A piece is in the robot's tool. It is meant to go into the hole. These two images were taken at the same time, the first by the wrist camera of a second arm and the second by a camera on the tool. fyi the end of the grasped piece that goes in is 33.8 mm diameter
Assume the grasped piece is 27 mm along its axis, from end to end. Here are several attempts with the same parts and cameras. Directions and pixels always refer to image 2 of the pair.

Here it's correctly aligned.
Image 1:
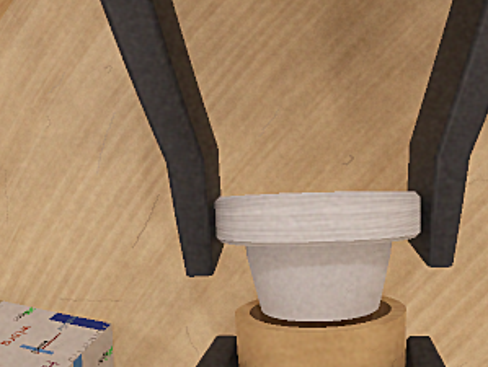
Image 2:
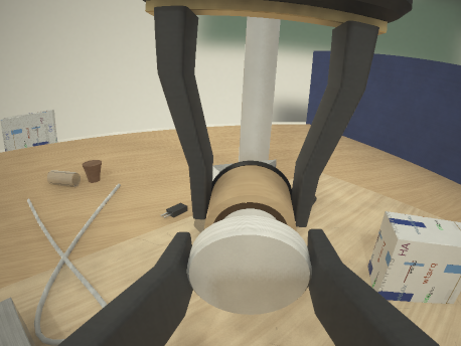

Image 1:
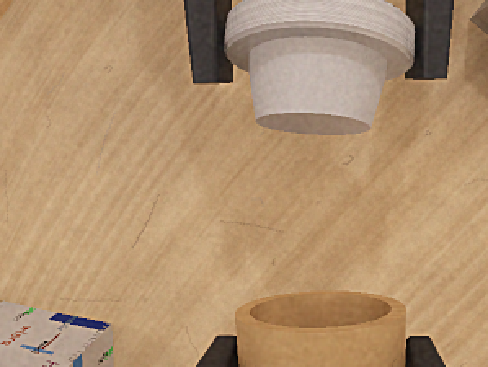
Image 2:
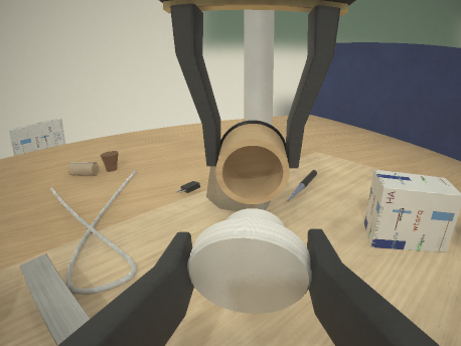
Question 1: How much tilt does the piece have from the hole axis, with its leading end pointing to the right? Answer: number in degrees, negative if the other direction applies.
+5

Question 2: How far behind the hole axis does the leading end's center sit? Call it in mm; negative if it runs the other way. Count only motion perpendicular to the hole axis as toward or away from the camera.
+6

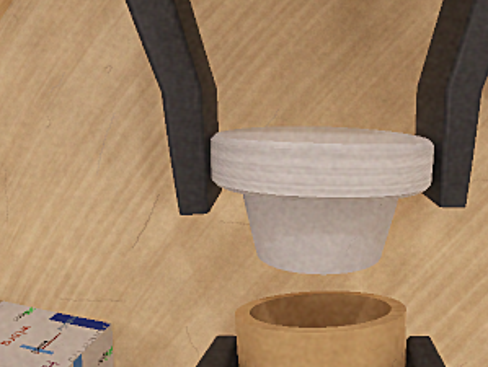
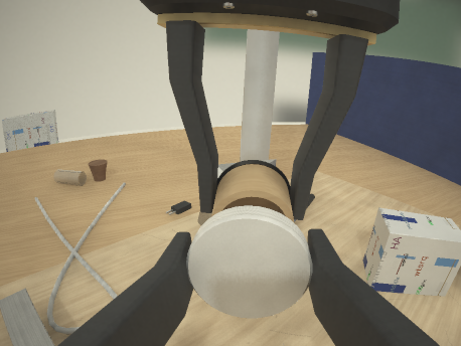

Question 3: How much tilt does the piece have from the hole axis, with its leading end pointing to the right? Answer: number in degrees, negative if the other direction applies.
+3

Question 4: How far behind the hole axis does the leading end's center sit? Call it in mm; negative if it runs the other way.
-3

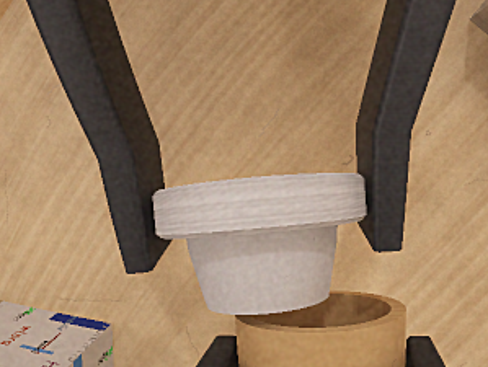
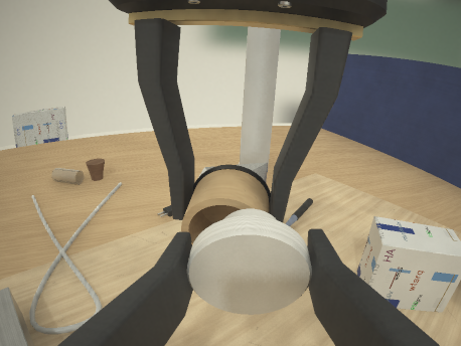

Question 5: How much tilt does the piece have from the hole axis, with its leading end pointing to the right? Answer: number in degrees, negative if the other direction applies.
-2

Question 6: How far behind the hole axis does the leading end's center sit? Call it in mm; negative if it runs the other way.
-6

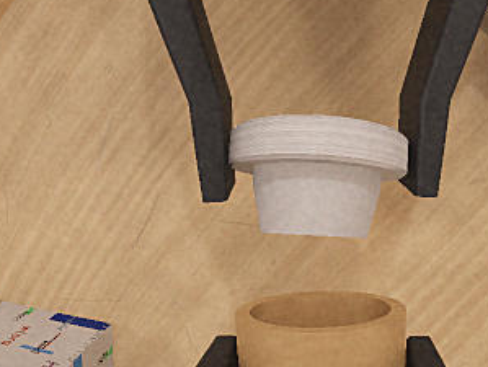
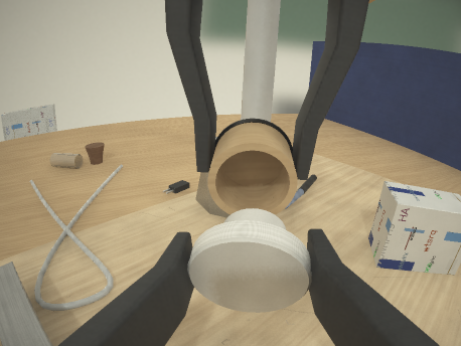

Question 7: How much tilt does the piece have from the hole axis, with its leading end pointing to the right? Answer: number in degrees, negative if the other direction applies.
+5

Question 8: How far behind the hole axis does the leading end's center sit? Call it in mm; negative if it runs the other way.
+15

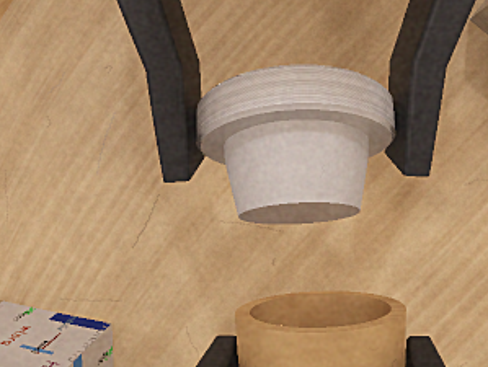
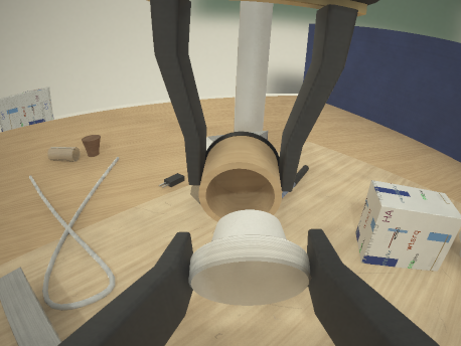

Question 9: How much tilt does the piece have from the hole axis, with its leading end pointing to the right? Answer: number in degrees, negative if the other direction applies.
-2

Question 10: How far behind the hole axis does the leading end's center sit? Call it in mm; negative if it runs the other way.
-1
